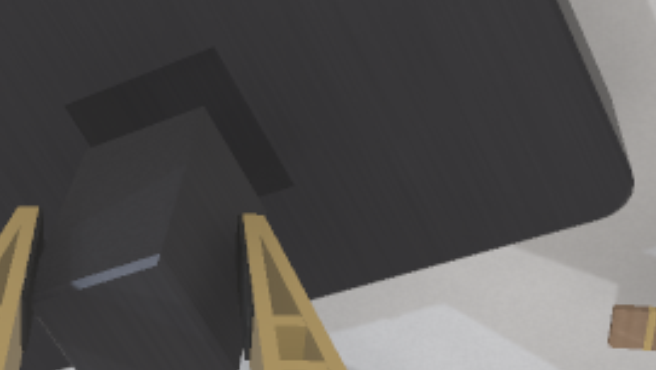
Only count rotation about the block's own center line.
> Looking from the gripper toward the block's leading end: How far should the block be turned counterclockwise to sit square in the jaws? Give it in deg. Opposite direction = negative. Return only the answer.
-31.1
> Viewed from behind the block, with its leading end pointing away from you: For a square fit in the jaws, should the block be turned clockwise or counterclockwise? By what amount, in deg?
31.1 degrees clockwise
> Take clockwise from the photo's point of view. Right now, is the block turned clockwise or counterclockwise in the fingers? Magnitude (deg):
31.1 degrees counterclockwise
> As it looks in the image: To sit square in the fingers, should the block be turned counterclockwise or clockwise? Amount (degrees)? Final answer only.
31.1 degrees clockwise
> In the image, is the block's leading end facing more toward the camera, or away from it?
away
